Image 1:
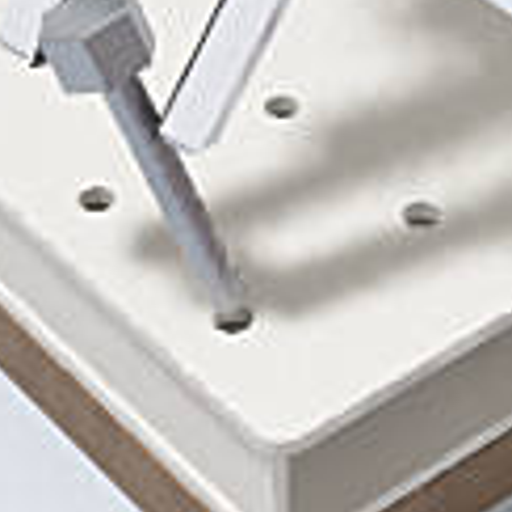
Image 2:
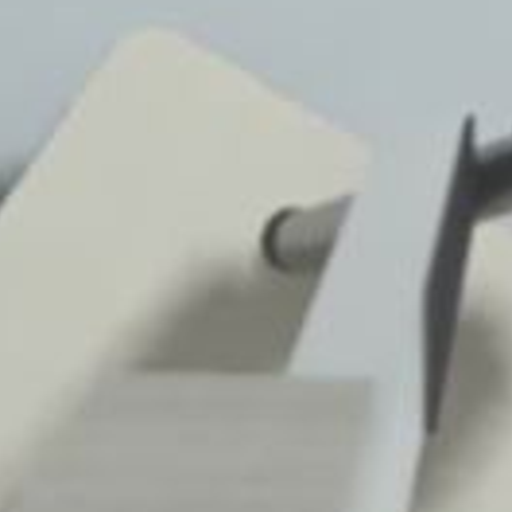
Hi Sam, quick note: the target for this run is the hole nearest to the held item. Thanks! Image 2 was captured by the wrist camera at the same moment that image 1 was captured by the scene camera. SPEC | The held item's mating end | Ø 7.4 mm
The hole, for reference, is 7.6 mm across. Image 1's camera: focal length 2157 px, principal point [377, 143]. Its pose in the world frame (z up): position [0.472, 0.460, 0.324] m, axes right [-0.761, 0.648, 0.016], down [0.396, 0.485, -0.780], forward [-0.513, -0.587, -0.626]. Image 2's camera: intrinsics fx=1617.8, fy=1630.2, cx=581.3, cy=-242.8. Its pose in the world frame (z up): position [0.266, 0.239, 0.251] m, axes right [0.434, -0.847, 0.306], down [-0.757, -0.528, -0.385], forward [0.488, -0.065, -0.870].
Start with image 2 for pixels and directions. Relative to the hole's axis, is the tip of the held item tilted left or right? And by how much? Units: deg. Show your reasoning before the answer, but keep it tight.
Tip at [305, 243]
30 mm back along its center line: [452, 193]
If it were straight, that would be at [352, 205]
The difference has a component of 104.3 px right
At about 9.63 px/mm, that's 104.3 / 9.63 = 10.8 mm
Its tail end leans asin(10.8 / 30) = 21° that way, so its tip points left
Answer: left, 21°
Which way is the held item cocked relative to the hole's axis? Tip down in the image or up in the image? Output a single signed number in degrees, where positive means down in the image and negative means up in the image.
4
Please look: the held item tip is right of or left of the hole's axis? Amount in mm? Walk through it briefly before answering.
Tip at [305, 243], hole at [292, 239]
Gap along the axis ≈ 4.0 mm
Pushed straight in, it lands at [299, 247]
Its miss has a component of 7.6 px right
Scale that way ≈ 8.44 px/mm
Offset = 7.6 / 8.44 = 0.9 mm
Answer: right, 0.9 mm
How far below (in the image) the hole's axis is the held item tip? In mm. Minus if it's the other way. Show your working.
Tip at [305, 243], hole at [292, 239]
Gap along the axis ≈ 4.0 mm
Pushed straight in, it lands at [299, 247]
Its miss has a component of 7.5 px down in the image
Scale that way ≈ 8.8 px/mm
Offset = 7.5 / 8.8 = 0.9 mm
Answer: 0.9
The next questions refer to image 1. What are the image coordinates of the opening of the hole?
[232, 319]
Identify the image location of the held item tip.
[229, 298]
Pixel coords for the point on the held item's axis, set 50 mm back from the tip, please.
[118, 79]
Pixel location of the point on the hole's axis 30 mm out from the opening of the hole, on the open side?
[227, 192]
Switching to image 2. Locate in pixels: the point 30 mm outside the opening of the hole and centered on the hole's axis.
[336, 201]
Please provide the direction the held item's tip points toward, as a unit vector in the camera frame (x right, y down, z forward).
[-0.63, 0.37, 0.68]
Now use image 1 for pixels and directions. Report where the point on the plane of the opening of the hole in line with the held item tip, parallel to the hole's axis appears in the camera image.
[229, 314]
